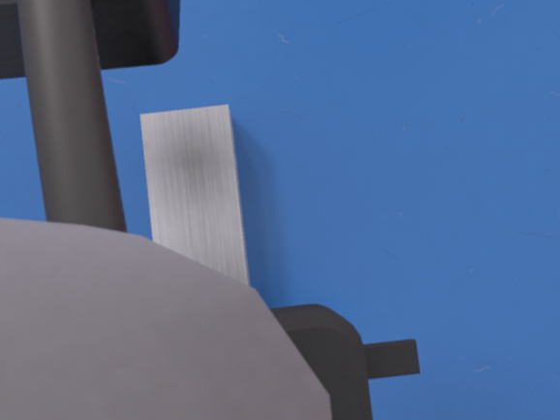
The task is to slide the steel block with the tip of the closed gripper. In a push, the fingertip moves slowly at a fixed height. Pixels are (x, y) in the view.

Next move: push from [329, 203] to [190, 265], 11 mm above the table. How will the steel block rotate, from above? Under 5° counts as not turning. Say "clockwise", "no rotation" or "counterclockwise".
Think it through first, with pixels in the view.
In the view, it goes mostly left.
The center of mass is at [197, 210].
The push's line passes below the center of mass.
Pushing left, below the center of mass, turns it clockwise.
Answer: clockwise
